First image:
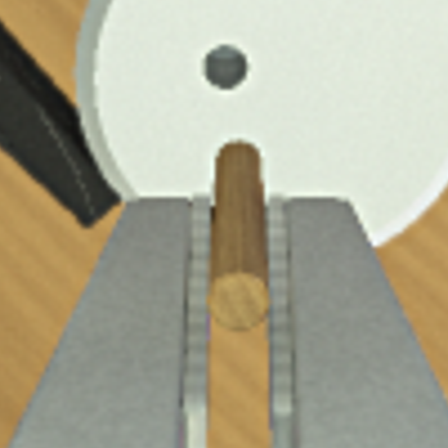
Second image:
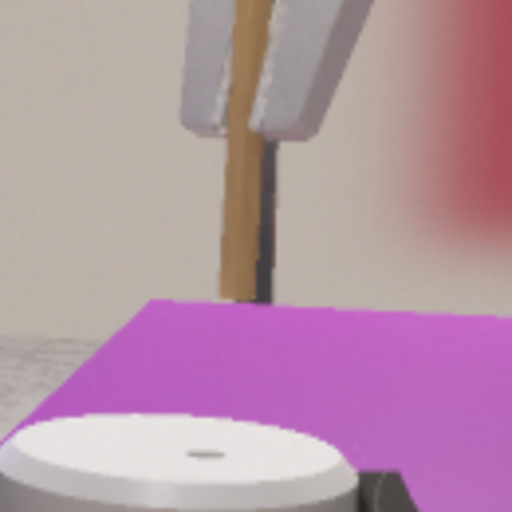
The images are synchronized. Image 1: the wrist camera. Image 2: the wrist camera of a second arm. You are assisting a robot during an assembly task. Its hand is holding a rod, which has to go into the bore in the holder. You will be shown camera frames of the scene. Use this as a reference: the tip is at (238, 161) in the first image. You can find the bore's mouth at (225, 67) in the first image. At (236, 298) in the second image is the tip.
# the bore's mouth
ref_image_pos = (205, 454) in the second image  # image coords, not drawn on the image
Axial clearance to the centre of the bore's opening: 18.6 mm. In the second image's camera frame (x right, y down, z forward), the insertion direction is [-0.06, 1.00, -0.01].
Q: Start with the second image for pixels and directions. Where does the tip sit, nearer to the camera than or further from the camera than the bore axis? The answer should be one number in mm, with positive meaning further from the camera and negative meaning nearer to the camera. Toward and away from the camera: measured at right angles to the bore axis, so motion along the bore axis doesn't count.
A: 4.8
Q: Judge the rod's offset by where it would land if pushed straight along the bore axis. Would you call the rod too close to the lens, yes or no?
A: No
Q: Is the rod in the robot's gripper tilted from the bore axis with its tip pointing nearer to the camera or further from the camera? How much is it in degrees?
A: Further, 2°
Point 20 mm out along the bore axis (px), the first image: (228, 111)
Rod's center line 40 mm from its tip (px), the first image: (238, 292)
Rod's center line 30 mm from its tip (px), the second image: (249, 58)
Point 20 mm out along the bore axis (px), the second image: (214, 288)
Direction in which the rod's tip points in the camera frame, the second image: [-0.06, 1.00, 0.02]
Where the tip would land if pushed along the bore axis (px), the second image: (228, 447)
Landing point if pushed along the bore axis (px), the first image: (234, 115)
